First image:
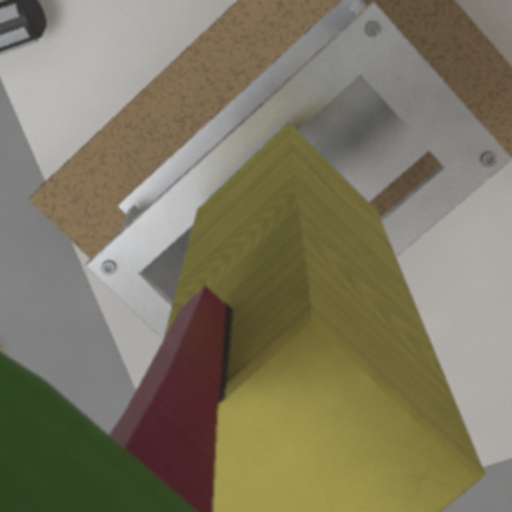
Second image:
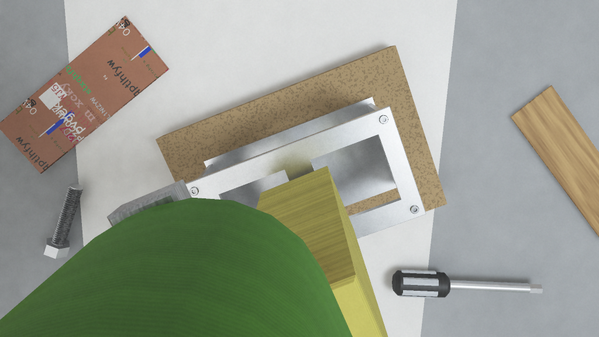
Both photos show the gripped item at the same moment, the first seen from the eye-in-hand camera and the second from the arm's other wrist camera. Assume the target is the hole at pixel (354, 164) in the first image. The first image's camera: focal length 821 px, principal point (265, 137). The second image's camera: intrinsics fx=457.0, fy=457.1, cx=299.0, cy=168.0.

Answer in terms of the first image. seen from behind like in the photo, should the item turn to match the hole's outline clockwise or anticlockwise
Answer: clockwise
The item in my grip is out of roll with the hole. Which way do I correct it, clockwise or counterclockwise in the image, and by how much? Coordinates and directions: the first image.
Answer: Clockwise, by 2°.
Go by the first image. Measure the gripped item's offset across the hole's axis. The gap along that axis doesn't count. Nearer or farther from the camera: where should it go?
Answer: nearer
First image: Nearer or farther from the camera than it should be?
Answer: farther
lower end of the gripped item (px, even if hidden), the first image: (286, 208)
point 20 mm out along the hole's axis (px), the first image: (361, 182)
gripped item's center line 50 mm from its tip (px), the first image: (291, 273)
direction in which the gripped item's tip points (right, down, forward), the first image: [0.00, -0.23, 0.97]
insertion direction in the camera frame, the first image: [0.00, -0.23, 0.97]
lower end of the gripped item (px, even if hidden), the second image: (307, 210)
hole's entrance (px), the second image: (264, 213)
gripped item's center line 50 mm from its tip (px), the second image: (309, 246)
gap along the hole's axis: 5.5 mm
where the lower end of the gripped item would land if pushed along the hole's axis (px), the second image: (307, 207)
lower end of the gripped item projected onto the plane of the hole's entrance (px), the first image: (286, 203)
